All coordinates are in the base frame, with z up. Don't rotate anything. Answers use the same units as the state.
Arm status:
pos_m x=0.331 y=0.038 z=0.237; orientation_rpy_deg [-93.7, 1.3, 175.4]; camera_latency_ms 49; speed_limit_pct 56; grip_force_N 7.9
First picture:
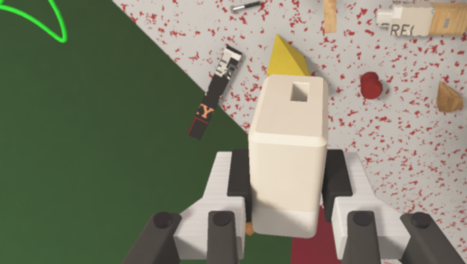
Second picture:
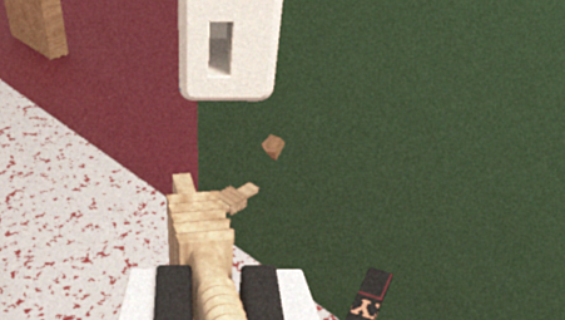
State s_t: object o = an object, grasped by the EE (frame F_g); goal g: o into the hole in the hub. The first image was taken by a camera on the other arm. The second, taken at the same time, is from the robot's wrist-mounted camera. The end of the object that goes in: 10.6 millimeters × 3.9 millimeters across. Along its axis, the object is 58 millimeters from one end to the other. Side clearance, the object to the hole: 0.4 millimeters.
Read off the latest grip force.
7.9 N
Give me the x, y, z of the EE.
x=0.331 y=0.038 z=0.237
